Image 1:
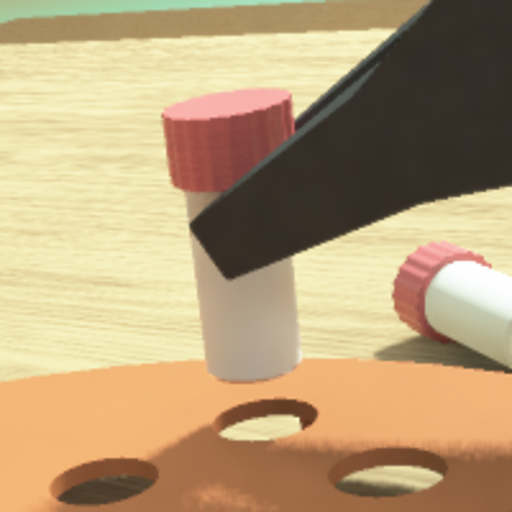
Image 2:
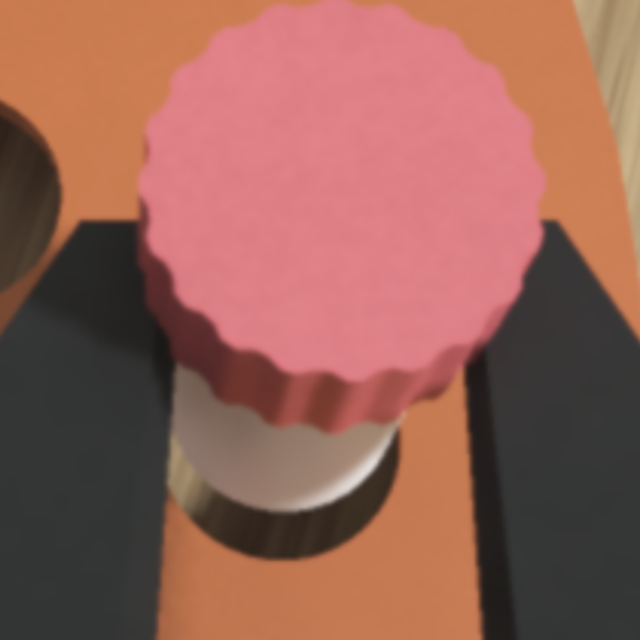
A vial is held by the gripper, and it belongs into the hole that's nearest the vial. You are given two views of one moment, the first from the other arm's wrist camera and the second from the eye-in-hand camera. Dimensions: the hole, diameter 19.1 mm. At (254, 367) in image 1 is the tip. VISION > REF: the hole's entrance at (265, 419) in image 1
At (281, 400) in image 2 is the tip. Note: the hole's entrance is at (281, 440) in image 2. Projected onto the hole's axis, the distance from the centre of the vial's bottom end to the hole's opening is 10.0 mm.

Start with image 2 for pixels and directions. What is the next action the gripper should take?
It's lined up and straight, so push it straight in.
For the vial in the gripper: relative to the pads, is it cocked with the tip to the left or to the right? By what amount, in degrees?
Left, 5.2 degrees
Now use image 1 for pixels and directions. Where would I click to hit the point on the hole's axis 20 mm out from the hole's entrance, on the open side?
(253, 311)
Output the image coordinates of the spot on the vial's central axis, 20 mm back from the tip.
(242, 256)
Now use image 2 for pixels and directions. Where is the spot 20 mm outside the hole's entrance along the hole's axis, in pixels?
(302, 373)
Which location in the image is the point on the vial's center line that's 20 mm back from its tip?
(304, 322)
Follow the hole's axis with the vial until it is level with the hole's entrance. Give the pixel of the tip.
(272, 432)
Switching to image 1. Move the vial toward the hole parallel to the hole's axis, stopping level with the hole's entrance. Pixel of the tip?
(260, 420)
